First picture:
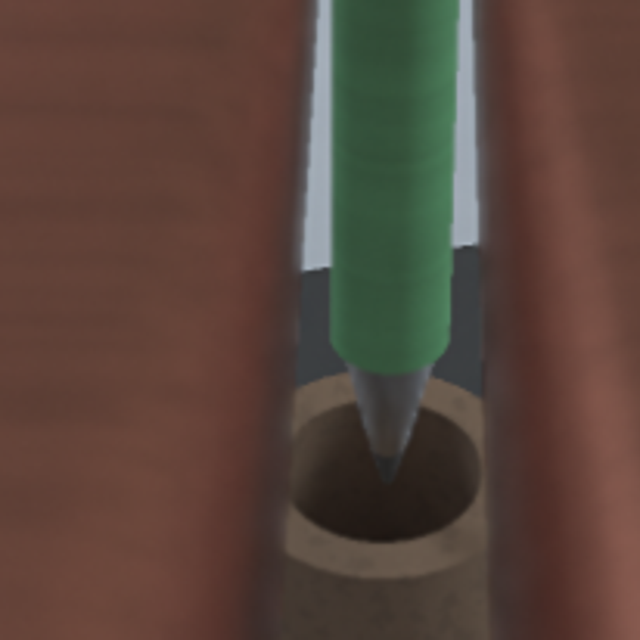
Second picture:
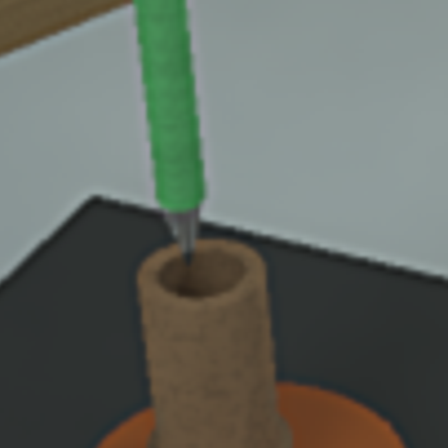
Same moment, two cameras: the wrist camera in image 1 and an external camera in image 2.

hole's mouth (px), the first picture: [381, 468]
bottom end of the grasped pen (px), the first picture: [387, 479]
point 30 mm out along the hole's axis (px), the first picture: [386, 128]
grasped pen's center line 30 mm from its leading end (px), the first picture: [393, 134]
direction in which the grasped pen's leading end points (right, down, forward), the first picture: [-0.01, 0.90, 0.44]
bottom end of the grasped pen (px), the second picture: [188, 264]
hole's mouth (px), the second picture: [201, 273]
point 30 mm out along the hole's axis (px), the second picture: [184, 119]
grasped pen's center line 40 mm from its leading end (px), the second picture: [166, 55]
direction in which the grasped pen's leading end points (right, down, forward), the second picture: [0.03, 0.82, 0.57]
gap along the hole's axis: 1.2 mm
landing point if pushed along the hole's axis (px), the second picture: [189, 270]
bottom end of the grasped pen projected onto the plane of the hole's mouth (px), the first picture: [387, 492]
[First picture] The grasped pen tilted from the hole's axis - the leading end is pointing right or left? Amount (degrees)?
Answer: 0.0°
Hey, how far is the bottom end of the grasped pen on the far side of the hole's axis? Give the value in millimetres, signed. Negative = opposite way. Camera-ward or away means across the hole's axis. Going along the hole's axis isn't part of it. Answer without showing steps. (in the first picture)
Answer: -2.4
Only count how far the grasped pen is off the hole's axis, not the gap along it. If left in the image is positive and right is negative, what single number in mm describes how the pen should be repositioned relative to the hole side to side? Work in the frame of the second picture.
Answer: -1.9 mm
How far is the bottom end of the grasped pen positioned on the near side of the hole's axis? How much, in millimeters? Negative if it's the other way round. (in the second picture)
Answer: -1.5
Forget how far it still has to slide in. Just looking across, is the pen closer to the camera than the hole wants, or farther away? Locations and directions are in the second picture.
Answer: farther away
